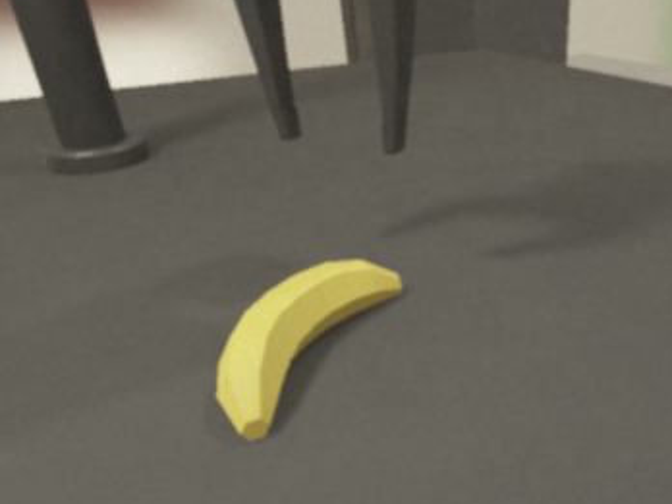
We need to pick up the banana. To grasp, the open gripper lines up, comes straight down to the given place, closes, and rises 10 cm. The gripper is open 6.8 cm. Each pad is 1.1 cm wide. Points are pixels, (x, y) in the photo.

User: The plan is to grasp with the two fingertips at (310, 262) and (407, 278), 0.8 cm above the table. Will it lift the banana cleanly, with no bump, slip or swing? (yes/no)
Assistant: no
